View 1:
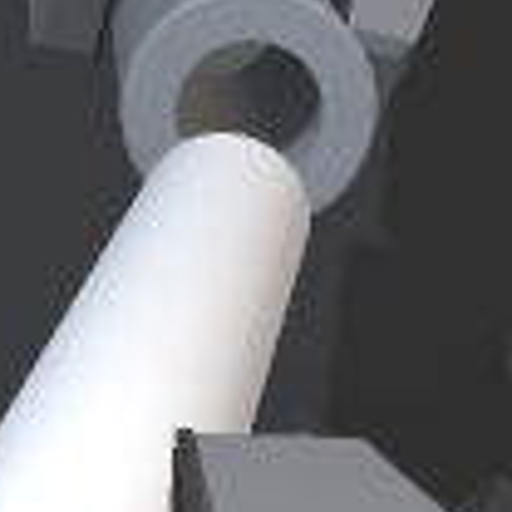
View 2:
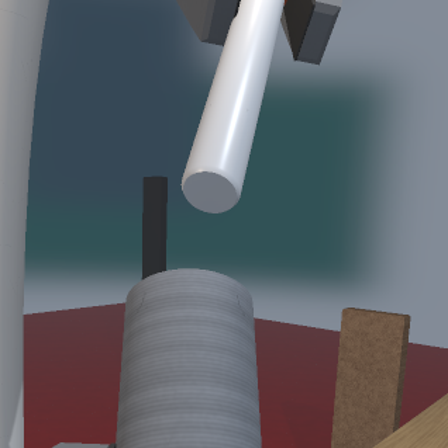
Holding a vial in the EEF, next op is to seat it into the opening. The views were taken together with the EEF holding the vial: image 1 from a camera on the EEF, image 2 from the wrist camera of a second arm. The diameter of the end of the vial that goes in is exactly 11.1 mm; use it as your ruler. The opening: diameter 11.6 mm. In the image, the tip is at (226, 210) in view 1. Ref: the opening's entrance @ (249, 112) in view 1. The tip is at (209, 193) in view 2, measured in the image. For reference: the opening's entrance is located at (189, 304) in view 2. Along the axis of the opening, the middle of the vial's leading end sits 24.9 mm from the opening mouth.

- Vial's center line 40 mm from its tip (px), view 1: (114, 465)
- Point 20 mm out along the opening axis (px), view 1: (275, 184)
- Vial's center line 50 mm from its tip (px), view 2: (250, 43)
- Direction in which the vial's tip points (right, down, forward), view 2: [-0.16, 0.83, -0.54]
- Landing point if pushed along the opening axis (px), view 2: (211, 308)
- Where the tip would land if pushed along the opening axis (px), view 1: (201, 116)

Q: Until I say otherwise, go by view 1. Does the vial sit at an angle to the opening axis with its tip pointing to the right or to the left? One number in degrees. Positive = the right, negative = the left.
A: +12

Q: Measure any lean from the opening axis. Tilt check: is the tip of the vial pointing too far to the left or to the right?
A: right

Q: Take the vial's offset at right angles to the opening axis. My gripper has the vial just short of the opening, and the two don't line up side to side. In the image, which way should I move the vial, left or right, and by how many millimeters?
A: Right, 4 mm

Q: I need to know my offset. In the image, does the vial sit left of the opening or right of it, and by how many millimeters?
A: Left of it, 4 mm
